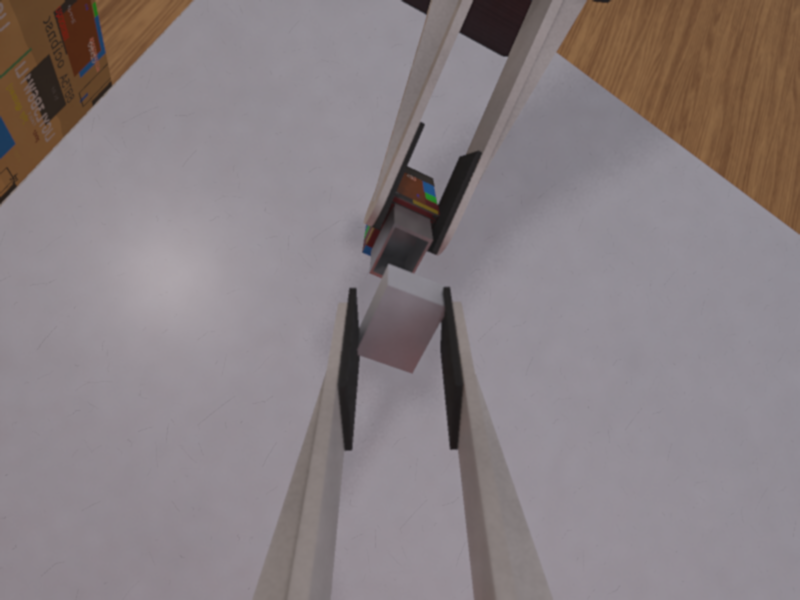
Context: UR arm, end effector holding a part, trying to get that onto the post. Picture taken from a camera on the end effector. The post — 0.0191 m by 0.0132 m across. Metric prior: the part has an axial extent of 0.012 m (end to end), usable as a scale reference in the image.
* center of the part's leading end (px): (400, 307)
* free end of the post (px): (400, 257)
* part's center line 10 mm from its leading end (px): (400, 326)
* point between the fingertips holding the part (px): (400, 318)
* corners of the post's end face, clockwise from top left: (394, 222), (432, 240), (406, 288), (369, 273)
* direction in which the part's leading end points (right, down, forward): [0.00, -0.49, 0.87]
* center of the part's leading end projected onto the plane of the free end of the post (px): (400, 266)
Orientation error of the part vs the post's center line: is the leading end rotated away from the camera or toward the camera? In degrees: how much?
0°
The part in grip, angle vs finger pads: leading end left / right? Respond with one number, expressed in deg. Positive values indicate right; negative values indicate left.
0
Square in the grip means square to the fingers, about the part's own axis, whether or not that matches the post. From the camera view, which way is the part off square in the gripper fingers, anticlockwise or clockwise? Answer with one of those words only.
clockwise
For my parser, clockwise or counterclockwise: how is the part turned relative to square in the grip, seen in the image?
clockwise
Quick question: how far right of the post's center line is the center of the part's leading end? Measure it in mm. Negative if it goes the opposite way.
0
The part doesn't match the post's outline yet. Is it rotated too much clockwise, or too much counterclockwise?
It's rotated too much counterclockwise.
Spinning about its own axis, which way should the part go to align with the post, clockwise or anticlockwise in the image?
It should go clockwise.
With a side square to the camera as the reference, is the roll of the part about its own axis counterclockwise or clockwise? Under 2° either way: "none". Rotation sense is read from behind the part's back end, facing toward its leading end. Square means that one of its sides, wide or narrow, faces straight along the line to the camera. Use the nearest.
clockwise
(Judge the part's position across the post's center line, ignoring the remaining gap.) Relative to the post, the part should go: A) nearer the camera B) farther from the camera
A
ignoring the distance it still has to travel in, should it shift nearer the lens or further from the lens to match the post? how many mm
nearer the lens, 3 mm
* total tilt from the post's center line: 0°
